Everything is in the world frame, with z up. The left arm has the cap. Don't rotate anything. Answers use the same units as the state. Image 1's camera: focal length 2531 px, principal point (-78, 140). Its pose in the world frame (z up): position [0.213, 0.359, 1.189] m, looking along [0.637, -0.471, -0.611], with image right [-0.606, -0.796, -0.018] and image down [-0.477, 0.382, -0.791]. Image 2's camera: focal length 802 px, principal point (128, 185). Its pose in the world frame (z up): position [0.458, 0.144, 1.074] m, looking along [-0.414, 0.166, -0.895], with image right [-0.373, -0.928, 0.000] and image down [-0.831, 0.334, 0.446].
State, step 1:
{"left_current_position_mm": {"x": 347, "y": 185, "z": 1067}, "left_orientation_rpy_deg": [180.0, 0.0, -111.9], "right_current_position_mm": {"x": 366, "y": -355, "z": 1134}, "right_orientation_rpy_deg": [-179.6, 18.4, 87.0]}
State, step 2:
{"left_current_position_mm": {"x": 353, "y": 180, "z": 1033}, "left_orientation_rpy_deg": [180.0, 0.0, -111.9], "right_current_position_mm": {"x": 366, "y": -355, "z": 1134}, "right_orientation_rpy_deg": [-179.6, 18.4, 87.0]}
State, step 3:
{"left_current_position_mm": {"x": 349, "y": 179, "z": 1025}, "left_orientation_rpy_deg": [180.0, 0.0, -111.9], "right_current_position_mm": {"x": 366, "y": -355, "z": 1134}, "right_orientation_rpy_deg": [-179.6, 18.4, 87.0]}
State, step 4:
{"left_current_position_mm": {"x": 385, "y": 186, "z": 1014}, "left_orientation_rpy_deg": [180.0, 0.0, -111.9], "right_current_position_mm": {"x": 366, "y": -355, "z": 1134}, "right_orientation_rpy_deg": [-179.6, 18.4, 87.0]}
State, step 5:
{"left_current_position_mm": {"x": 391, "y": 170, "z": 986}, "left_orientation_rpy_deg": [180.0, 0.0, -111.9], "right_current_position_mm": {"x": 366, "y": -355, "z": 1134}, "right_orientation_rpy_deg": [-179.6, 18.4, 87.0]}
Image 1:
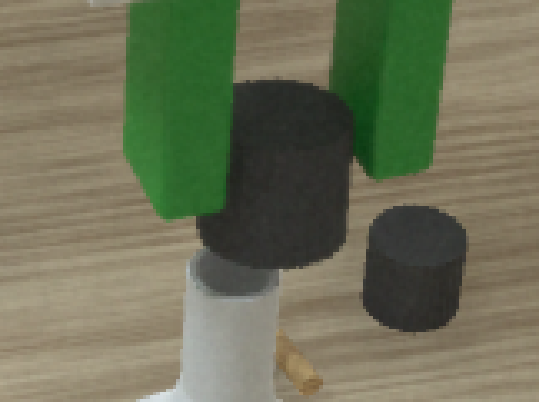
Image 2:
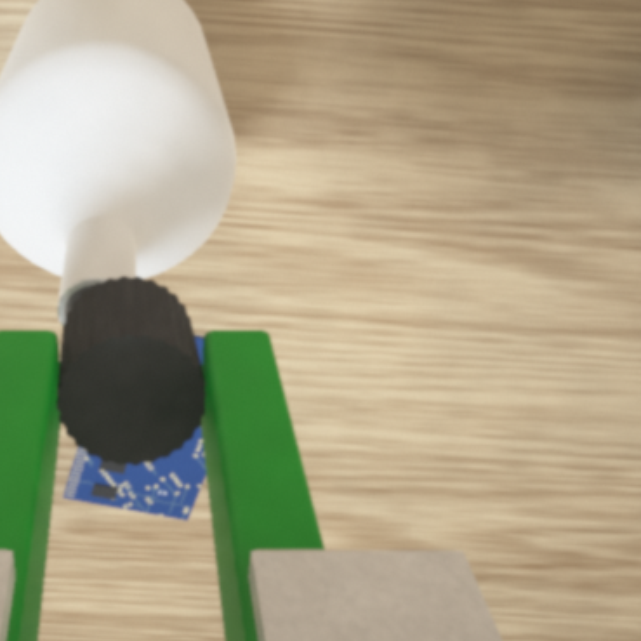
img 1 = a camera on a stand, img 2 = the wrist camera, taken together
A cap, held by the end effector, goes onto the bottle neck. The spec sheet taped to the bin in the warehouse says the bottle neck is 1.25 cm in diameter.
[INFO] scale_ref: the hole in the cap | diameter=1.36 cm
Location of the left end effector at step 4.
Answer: {"x": 385, "y": 186, "z": 1014}
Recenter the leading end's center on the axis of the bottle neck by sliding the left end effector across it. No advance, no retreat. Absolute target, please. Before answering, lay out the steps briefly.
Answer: Now at {"x": 391, "y": 170, "z": 986}
Move by {"x": 2, "y": 4, "z": 0}
x: 391 + 2 = 393
y: 170 + 4 = 174
z: 986 + 0 = 986
Final answer: {"x": 393, "y": 174, "z": 986}
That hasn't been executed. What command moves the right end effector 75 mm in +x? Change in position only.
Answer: {"x": 75, "y": 0, "z": 0}
